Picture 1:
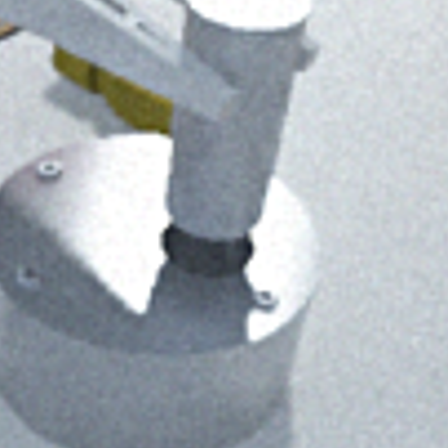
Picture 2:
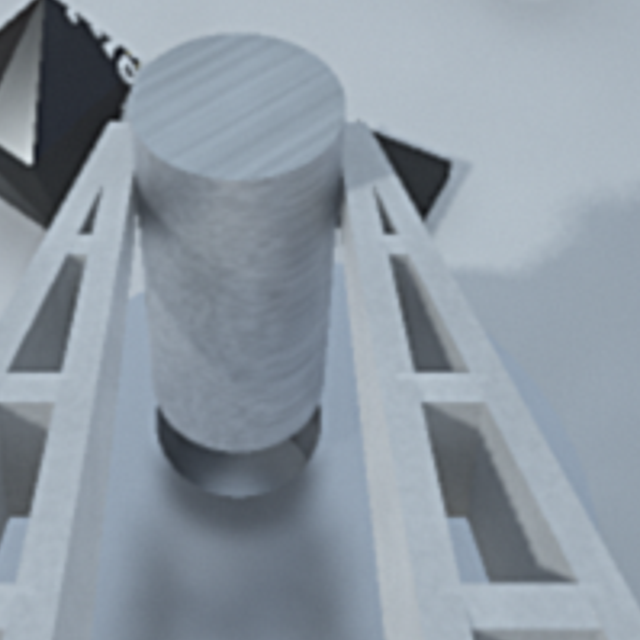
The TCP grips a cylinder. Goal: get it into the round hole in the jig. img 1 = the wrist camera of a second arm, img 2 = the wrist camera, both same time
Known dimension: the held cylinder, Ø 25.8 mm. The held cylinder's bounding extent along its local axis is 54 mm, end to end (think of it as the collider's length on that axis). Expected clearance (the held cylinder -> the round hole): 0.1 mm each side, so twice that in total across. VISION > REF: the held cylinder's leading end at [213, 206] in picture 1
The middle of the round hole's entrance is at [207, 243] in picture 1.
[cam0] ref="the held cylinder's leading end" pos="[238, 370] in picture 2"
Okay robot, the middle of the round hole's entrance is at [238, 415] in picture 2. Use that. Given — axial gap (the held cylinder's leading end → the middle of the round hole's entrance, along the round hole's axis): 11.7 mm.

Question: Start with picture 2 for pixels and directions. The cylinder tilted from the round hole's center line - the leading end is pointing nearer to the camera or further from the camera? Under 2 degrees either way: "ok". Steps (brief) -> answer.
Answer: If it were straight, the cylinder would be seen about 34° from end-on
It's seen about 34° from end-on
Its top leans 34 - 34 = 0°
=> ok

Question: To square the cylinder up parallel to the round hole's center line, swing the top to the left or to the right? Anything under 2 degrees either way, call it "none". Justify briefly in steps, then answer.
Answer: Leading end at [238, 370]
50 mm back along its center line: [237, 126]
If it were straight, that would be at [238, 126]
The difference has a component of 0.2 px to the left
At about 8.23 px/mm, that's 0.2 / 8.23 = 0.0 mm
Its top leans asin(0.0 / 50) = 0° that way
=> none
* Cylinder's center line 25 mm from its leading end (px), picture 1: [228, 118]
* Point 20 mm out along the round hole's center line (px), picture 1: [218, 178]
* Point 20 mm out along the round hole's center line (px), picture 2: [238, 336]
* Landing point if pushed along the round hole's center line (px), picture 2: [238, 415]
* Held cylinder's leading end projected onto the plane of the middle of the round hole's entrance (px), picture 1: [207, 243]
